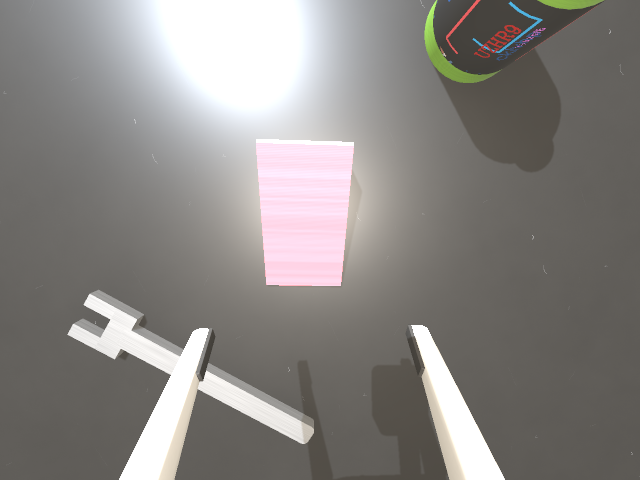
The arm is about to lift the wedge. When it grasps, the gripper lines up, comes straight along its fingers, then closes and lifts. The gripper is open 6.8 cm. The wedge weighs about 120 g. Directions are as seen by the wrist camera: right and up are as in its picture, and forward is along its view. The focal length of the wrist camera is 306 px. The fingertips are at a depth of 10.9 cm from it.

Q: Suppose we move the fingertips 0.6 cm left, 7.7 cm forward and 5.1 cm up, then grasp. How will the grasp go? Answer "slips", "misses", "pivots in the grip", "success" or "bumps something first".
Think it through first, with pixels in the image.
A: Open fingertips: (248, 208) and (360, 208)
Their height above the table: 3.8 cm
Way in: clear.
Between the pads: nothing. They close 0.7 cm short of it.
Answer: misses
